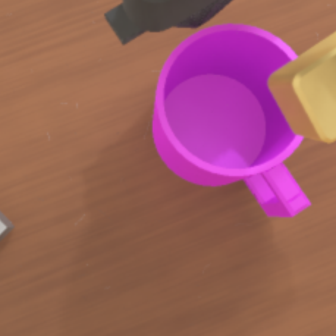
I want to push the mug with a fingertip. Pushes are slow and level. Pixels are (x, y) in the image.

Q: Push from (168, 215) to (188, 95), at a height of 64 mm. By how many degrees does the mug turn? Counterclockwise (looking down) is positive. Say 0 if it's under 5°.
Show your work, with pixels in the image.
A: In the image, it goes mostly up.
The center of mass is at (224, 125). Projected to the push's height, it's at (234, 115).
The push's line passes left of the center of mass.
Pushing up, left of the center of mass, turns it clockwise.
Answer: -44
